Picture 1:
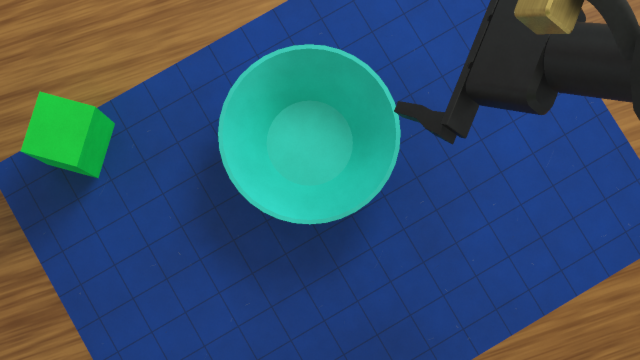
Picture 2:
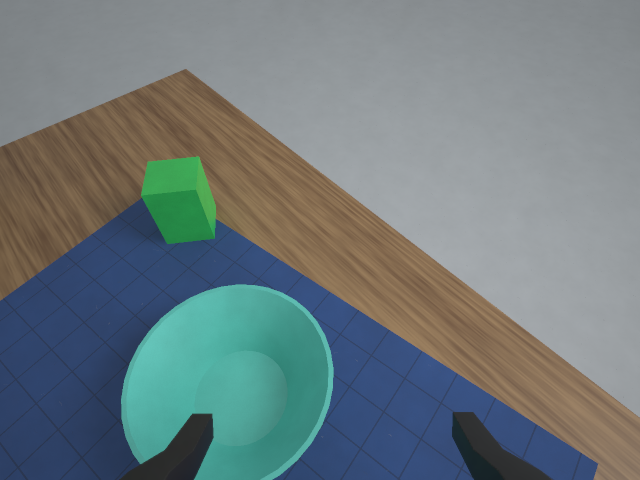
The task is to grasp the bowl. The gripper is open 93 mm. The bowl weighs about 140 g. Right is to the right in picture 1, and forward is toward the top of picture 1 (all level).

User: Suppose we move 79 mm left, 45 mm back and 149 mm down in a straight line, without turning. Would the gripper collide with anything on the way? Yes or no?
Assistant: Yes
